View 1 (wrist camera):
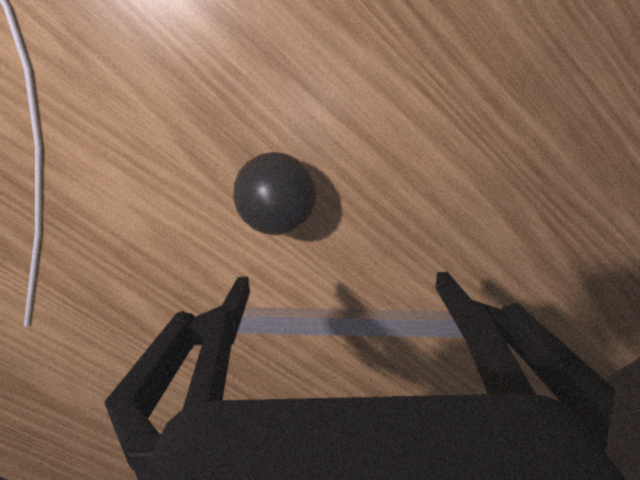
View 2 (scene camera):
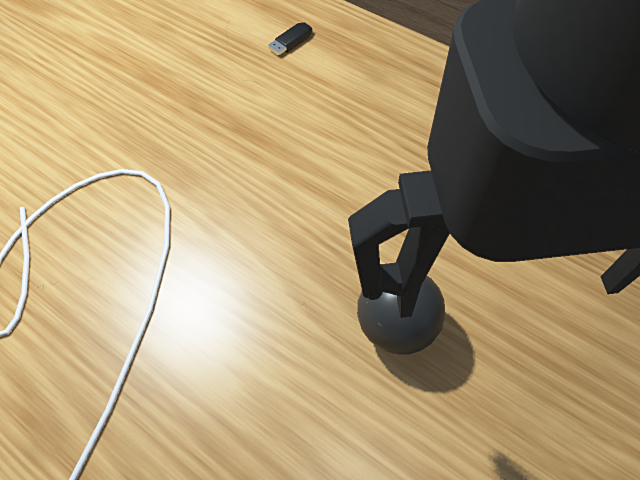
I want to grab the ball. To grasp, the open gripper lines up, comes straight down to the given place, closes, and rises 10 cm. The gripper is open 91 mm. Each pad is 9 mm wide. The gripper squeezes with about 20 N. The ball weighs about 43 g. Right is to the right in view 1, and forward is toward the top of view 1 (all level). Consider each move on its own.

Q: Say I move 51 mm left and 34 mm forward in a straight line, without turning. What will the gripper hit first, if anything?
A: Nothing

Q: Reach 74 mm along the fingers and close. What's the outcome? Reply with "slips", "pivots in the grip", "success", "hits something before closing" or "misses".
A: hits something before closing

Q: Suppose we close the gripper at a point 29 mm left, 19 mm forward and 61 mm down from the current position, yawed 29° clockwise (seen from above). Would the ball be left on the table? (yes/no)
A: no

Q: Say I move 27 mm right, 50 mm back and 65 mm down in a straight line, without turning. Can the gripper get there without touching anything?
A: Yes

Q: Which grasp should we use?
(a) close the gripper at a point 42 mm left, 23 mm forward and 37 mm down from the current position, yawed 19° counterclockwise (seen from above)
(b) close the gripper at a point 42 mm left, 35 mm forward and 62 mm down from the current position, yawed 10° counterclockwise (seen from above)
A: (b)

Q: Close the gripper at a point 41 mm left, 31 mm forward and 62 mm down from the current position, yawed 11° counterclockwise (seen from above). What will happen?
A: It's held firmly, and lifts cleanly.

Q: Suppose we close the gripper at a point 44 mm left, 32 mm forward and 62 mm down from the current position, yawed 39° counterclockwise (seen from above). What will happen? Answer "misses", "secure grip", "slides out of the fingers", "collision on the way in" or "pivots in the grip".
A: secure grip
